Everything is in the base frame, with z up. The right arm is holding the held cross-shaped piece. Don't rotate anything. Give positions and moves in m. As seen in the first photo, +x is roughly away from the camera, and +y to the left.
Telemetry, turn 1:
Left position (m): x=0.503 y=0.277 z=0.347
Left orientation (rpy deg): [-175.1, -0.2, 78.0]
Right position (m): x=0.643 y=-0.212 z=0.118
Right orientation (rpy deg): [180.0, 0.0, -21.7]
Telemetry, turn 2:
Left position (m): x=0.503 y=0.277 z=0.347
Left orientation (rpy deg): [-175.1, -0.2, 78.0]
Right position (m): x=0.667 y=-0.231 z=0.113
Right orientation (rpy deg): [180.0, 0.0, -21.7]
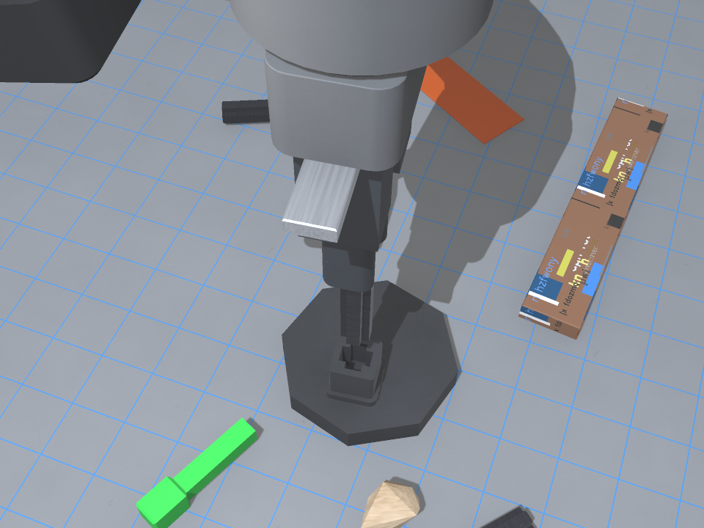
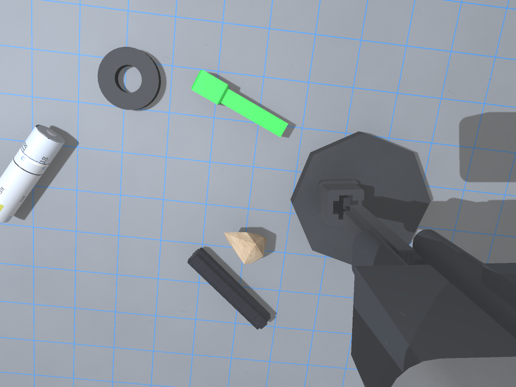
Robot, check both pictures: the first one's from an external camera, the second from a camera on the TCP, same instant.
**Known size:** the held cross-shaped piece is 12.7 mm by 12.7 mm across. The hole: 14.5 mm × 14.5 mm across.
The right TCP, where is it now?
x=0.667 y=-0.231 z=0.113
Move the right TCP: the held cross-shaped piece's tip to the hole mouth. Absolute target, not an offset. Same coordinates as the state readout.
x=0.667 y=-0.231 z=0.093
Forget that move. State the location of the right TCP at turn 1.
x=0.643 y=-0.212 z=0.118
